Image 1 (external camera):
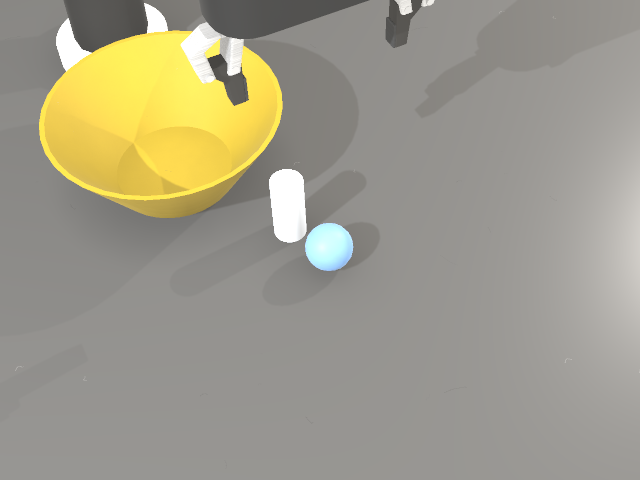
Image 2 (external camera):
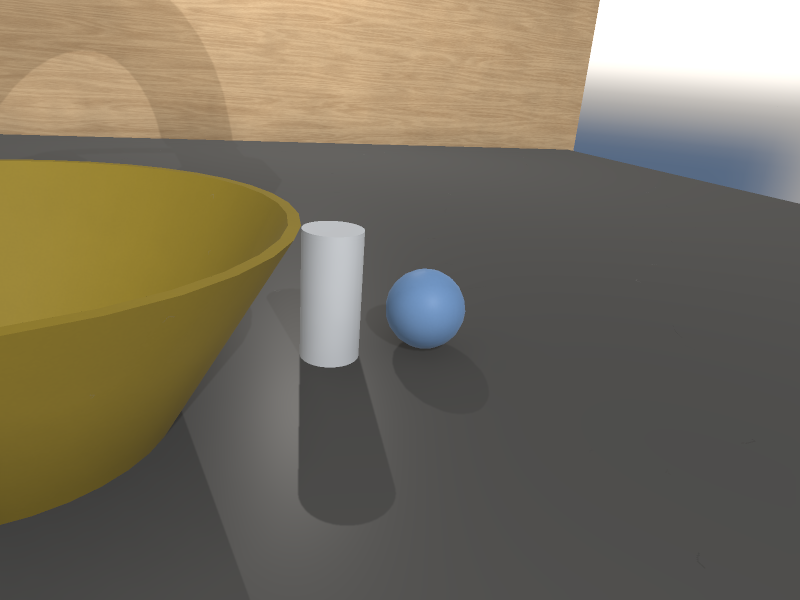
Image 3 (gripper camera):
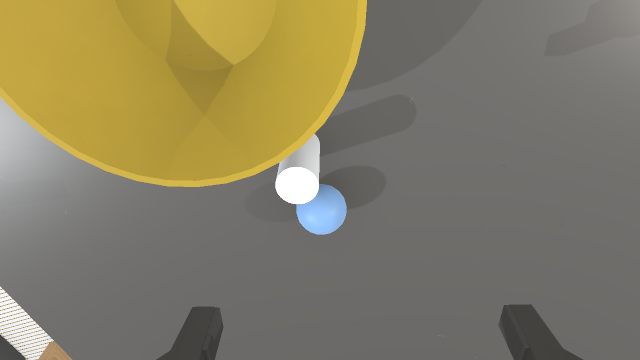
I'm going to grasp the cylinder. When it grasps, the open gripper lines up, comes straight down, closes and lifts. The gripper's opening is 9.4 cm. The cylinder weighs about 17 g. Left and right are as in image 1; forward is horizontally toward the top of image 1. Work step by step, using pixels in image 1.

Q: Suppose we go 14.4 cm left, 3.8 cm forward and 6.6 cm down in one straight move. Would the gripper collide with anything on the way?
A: Path of the gripper's tip: (319, 69) to (107, 112)
Height above the table: 13.5 cm to 6.9 cm
Nothing is in the way.
Answer: No
